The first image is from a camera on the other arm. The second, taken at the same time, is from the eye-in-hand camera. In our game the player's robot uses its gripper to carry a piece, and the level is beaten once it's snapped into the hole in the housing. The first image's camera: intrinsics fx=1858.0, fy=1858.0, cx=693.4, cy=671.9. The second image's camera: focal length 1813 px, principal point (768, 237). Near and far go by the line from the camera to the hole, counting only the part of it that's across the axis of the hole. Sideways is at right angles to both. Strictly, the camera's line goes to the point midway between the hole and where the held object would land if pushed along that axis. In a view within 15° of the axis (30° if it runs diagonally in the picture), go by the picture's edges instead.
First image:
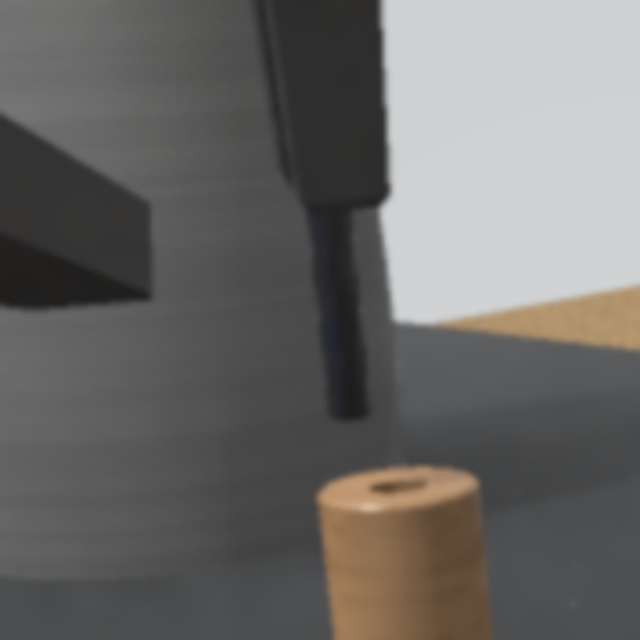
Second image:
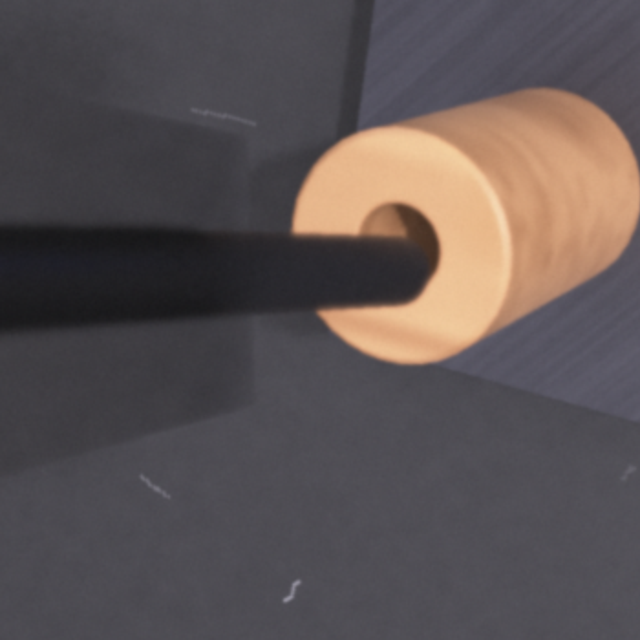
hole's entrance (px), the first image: (398, 485)
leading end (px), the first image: (350, 413)
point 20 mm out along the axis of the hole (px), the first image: (378, 287)
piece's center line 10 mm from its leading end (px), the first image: (340, 317)
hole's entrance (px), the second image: (396, 248)
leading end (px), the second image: (397, 271)
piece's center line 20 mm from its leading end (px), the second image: (223, 273)
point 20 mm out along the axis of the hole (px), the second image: (234, 313)
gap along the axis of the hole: 8 mm
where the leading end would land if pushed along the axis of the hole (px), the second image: (452, 247)
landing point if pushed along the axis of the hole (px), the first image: (358, 490)

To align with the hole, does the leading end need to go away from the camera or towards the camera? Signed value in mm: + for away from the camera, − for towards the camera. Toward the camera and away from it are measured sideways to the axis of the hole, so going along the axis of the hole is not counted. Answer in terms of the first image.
1

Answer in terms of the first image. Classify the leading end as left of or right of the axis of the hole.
left

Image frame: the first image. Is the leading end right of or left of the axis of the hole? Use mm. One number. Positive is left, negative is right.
4

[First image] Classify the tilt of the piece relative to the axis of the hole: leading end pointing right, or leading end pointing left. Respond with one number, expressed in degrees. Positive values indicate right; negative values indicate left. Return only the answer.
0

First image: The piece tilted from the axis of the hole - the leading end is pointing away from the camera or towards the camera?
away

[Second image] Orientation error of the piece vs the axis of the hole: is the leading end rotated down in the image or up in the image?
down

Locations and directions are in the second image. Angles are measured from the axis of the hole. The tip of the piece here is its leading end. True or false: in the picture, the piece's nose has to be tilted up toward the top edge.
True
